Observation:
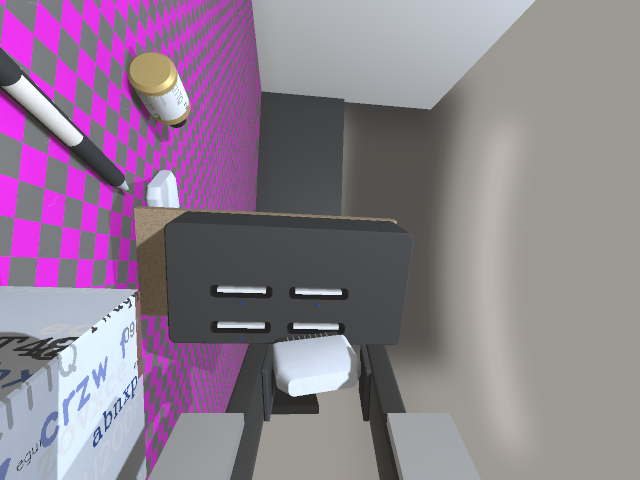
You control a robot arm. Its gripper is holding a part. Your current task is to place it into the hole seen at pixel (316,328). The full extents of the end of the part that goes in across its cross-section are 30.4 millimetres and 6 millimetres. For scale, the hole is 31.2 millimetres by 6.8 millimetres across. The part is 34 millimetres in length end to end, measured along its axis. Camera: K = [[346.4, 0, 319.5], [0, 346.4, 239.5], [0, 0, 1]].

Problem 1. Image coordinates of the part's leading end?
(306, 340)

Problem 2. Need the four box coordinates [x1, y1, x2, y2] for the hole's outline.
[287, 322, 345, 334]

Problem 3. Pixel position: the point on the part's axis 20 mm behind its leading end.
(315, 363)

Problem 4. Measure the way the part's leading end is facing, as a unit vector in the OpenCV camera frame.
[-0.23, -0.21, 0.95]

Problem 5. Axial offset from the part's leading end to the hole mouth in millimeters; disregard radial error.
20.3 mm

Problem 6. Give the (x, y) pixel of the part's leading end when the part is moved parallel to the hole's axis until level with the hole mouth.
(304, 319)

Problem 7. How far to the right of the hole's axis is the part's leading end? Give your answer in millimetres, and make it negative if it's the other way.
-5.7

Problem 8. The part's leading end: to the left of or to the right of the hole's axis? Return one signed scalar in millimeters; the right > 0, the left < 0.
-5.7

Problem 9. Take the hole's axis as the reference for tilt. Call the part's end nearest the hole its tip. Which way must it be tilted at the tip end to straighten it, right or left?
right

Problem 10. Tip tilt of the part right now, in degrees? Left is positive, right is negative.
+8°

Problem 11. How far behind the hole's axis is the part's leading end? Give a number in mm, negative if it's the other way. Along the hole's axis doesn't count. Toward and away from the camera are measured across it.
-6.1

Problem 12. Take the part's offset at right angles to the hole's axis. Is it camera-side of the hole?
Yes.

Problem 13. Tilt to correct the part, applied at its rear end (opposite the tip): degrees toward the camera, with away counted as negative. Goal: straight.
-2°

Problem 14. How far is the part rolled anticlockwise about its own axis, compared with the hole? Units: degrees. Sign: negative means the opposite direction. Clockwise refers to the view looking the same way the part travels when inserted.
4

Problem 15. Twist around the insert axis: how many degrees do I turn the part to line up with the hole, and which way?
4°, clockwise
